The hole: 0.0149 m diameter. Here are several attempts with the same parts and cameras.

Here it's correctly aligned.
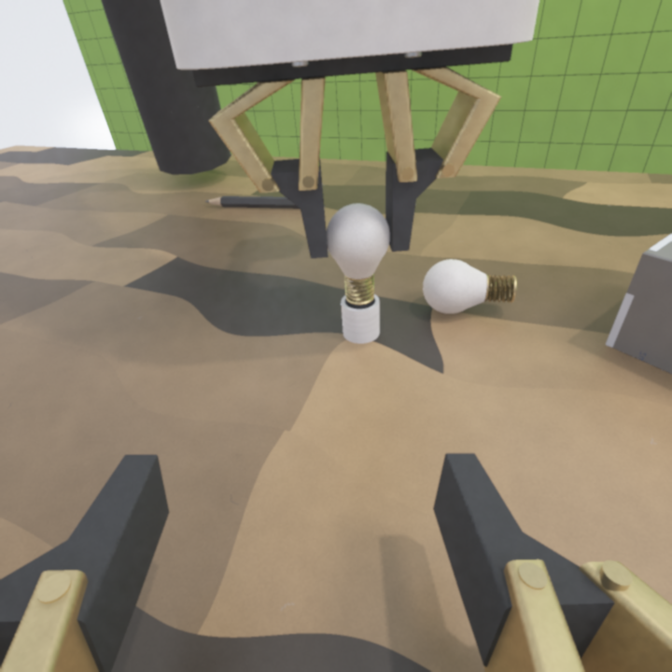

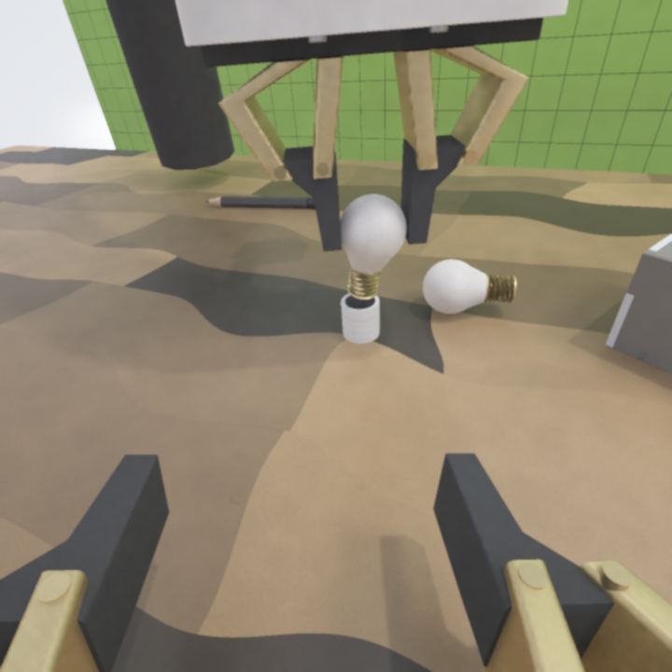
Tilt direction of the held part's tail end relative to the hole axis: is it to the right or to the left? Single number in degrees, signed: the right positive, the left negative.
9.7
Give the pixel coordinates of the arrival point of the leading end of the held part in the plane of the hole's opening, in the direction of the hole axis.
(362, 306)

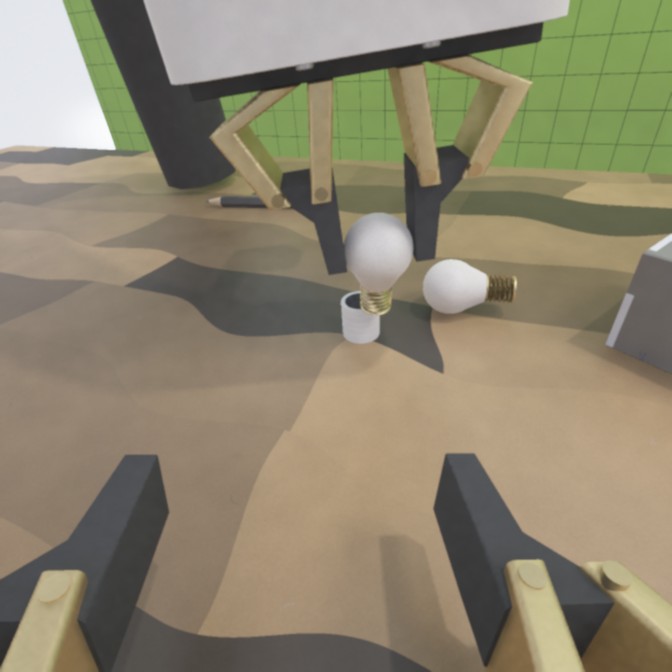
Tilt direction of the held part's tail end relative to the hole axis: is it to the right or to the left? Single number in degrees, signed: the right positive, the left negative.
2.0
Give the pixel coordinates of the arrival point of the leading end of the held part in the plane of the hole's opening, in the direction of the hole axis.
(375, 312)
